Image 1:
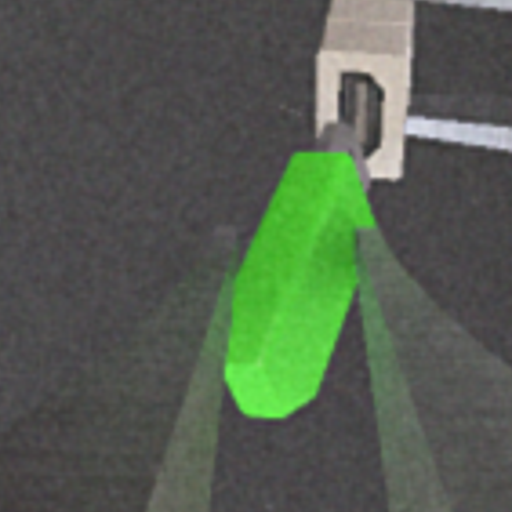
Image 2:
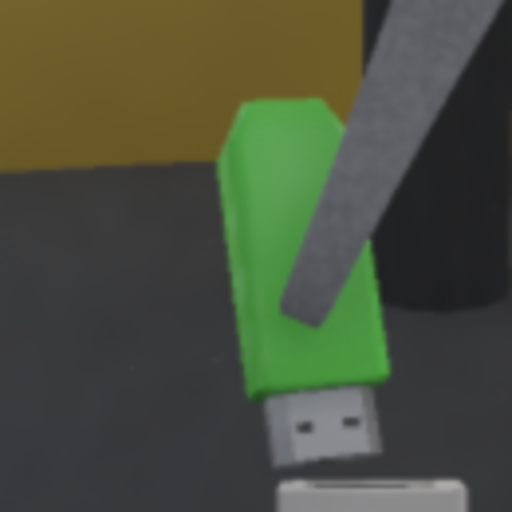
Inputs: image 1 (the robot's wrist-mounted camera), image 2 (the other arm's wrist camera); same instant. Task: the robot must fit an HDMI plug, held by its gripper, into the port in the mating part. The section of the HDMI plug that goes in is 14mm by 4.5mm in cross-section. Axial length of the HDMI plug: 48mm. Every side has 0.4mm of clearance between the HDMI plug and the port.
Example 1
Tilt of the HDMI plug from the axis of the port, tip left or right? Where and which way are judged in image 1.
Right
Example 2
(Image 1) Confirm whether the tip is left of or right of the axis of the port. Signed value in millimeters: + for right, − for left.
-1
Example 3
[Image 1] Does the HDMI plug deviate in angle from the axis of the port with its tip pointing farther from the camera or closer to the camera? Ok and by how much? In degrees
8.8° closer
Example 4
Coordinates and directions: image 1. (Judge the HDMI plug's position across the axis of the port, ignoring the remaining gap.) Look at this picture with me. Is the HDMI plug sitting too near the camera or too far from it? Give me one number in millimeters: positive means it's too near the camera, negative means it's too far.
-5 mm
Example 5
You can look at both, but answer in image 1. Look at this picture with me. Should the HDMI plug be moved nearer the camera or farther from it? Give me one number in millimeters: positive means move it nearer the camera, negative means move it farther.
+5 mm
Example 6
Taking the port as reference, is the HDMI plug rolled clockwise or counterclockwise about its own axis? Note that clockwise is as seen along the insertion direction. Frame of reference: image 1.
Counterclockwise
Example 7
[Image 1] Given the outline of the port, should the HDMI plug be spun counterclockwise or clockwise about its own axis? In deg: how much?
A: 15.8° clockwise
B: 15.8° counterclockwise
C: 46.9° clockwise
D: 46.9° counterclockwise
A
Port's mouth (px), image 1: [360, 116]
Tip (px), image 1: [350, 154]
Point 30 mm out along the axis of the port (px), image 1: [341, 233]
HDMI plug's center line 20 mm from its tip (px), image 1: [314, 242]
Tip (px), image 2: [328, 460]
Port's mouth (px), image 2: [370, 485]
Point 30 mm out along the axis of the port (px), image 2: [368, 248]
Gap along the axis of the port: 3 mm
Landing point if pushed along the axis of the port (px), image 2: [329, 484]
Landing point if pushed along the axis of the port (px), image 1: [352, 144]
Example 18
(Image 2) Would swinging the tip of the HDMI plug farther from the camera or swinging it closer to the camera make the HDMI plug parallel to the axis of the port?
Farther
